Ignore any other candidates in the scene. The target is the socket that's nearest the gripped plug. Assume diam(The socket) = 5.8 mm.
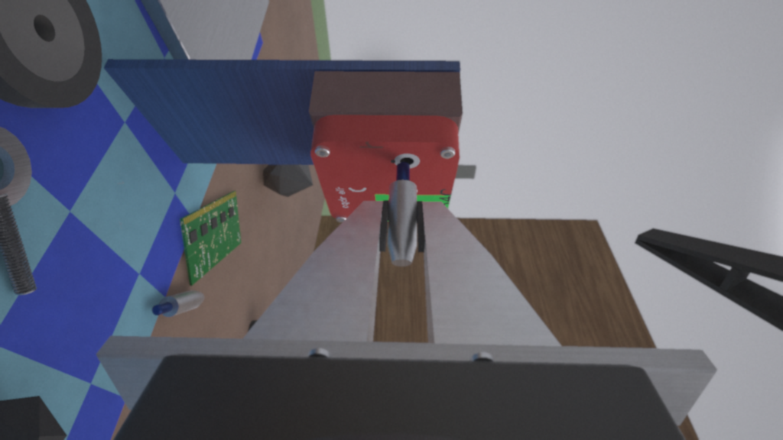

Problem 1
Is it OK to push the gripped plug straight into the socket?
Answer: No. Shift the gripped plug 1.5 mm right. Then guide it straight in.
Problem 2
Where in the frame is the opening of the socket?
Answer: (406, 161)
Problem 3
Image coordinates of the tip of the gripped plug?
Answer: (403, 164)
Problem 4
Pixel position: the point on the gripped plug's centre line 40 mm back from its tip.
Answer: (401, 255)
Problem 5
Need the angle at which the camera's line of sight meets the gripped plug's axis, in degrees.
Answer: 56 deg
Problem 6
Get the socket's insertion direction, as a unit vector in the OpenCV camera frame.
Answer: [0.03, -0.89, 0.45]
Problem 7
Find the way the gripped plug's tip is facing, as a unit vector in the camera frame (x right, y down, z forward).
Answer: [0.03, -0.89, 0.45]
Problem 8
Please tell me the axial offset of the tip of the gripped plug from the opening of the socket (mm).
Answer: 1.5 mm
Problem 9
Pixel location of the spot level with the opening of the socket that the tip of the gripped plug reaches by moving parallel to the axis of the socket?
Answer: (403, 161)
